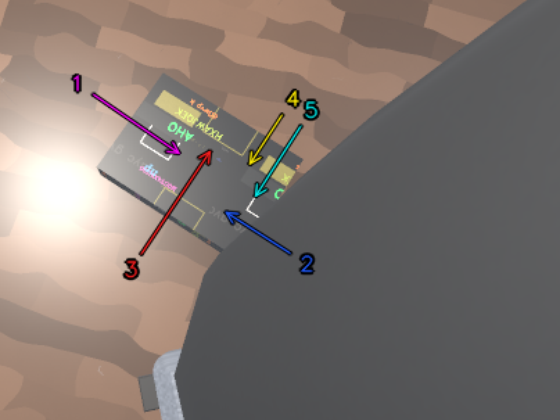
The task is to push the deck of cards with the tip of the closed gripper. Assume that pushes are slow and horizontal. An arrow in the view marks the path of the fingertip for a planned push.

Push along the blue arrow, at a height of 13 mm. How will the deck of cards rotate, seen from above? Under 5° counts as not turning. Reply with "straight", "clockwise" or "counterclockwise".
clockwise

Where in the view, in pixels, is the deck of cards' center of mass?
(199, 167)

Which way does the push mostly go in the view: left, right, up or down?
left
